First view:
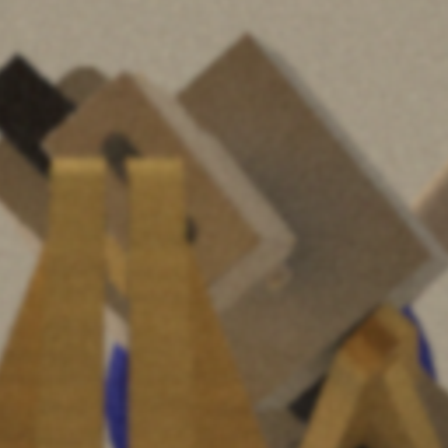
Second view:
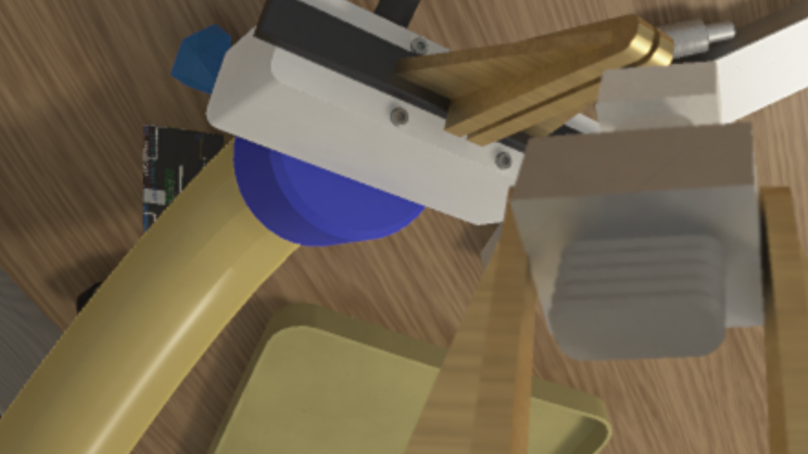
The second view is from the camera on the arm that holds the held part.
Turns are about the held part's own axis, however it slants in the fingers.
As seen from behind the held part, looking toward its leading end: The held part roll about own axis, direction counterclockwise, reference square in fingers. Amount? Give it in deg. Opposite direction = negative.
8
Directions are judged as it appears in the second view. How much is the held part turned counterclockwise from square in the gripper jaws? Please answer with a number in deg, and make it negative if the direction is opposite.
8
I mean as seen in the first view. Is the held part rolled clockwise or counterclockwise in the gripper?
Clockwise
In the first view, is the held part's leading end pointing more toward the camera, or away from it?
Toward
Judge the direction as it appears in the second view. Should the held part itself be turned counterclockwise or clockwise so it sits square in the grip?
Clockwise
